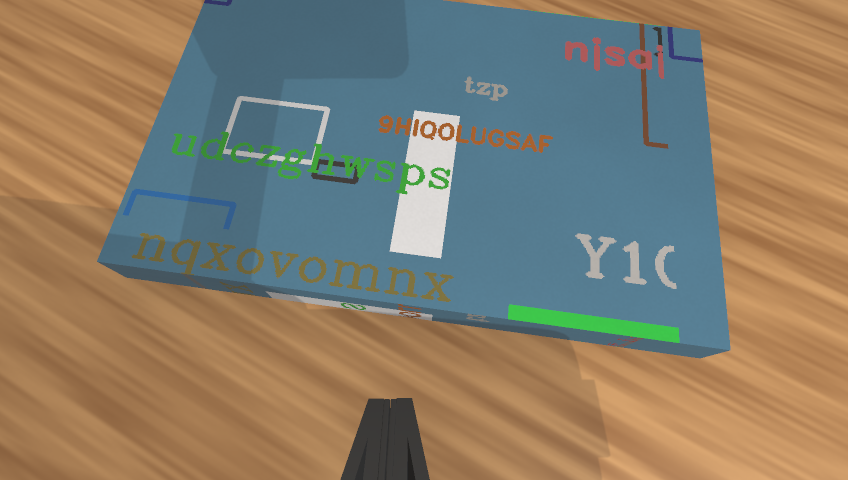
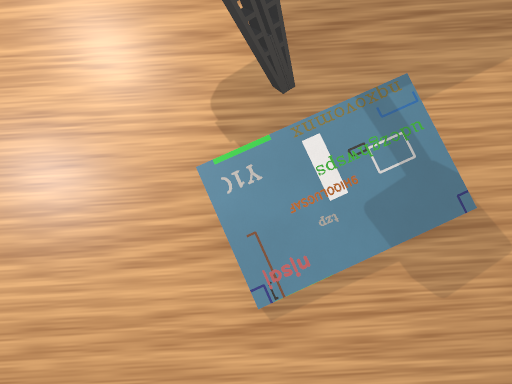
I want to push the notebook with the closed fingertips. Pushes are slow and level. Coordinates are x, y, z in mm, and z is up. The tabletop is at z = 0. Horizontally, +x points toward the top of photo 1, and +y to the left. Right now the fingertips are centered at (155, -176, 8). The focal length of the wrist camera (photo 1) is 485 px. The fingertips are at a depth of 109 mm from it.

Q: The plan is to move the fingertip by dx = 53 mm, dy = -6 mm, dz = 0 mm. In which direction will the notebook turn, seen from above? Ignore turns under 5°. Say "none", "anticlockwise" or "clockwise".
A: none
